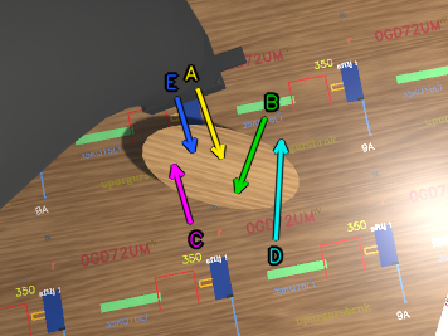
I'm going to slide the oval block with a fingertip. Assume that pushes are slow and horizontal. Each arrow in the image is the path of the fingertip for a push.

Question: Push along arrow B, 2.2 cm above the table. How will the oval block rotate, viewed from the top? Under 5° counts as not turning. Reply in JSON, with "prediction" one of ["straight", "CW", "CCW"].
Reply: {"prediction": "CW"}
